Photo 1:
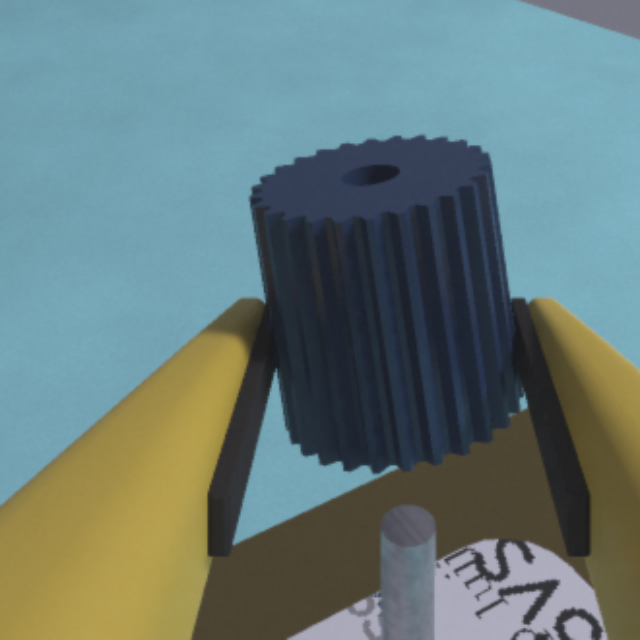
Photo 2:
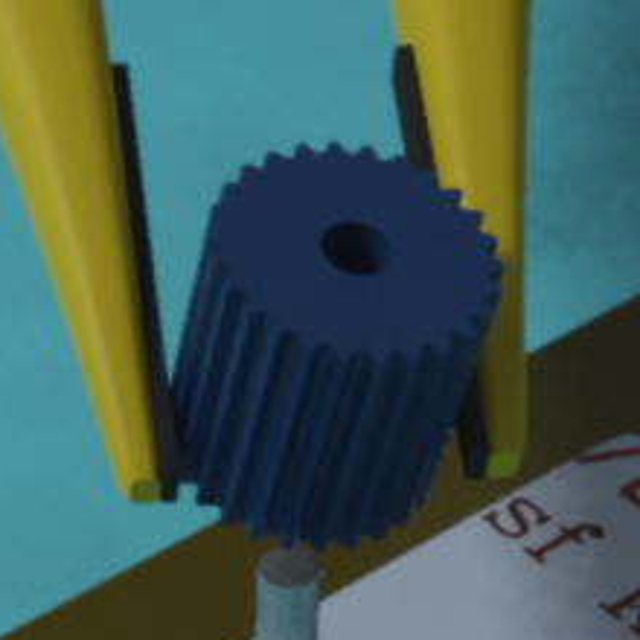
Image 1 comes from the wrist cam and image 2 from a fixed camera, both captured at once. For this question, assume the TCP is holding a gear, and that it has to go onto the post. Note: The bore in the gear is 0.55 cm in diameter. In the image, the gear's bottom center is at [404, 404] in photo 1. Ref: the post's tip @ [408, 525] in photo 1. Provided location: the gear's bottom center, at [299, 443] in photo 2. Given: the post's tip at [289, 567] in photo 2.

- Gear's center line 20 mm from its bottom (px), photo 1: [373, 198]
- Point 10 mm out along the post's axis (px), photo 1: [408, 439]
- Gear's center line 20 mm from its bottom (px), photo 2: [350, 269]
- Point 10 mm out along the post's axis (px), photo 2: [292, 474]
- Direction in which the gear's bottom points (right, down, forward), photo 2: [-0.16, 0.59, 0.79]
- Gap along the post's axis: 13.6 mm
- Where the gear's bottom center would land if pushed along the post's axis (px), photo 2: [294, 569]
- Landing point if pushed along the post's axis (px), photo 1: [404, 522]

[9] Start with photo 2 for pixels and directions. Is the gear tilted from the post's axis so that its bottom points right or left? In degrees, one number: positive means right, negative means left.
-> -10

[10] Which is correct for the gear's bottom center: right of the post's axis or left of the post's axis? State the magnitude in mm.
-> Right, 0.5 mm

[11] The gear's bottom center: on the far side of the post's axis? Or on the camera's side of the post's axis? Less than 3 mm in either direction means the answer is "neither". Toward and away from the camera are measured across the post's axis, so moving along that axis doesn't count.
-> neither

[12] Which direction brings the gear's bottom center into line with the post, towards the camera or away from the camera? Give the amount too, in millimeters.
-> Away, 0.3 mm

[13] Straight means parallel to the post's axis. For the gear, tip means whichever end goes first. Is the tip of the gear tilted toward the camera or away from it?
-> away

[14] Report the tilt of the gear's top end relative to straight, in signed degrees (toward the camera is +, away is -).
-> +10°

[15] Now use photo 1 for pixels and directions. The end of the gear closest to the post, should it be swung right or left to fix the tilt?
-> It should be swung left.

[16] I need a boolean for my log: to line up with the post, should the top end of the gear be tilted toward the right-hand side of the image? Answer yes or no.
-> yes
